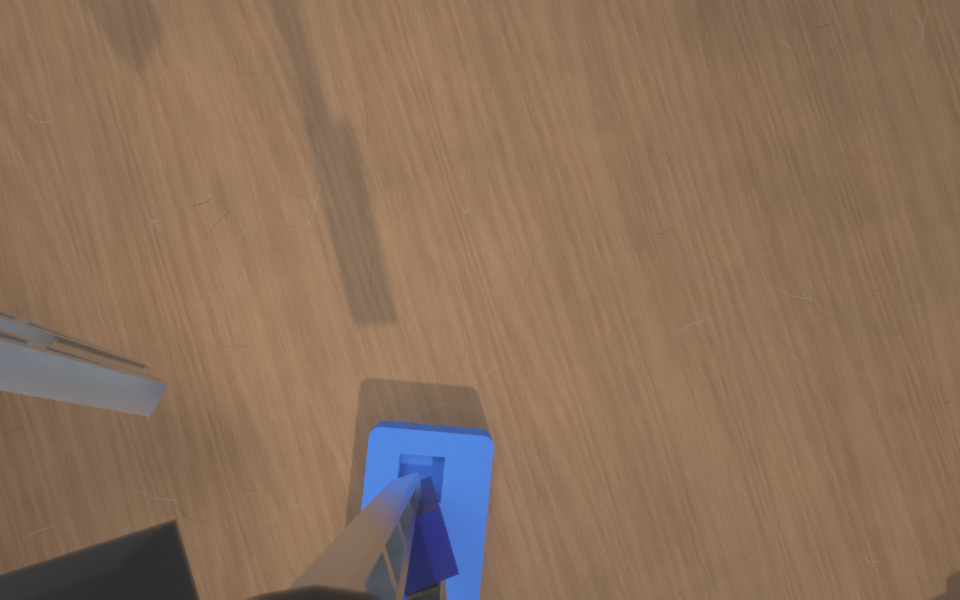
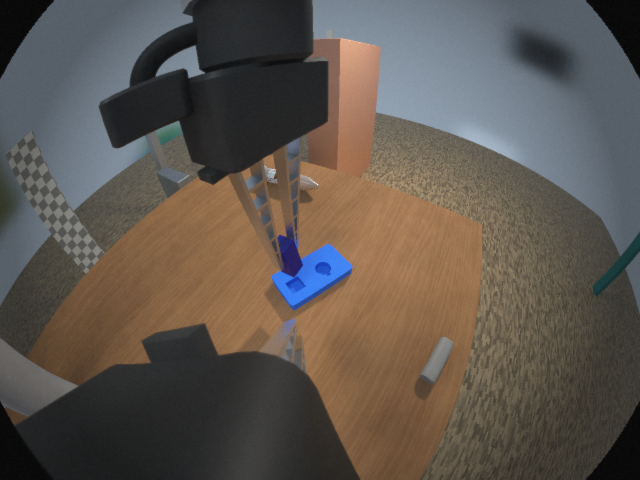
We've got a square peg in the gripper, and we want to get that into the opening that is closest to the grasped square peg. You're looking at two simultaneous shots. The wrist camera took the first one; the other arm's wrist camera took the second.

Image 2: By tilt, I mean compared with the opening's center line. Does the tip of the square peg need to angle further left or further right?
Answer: Further left
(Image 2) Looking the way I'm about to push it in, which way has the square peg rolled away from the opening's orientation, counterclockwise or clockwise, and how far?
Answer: Counterclockwise, 23°.
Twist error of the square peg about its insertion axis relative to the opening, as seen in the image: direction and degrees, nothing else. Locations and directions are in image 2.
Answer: counterclockwise 23°
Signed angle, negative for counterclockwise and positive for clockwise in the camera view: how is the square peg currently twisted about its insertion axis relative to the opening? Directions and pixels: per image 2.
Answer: -23°
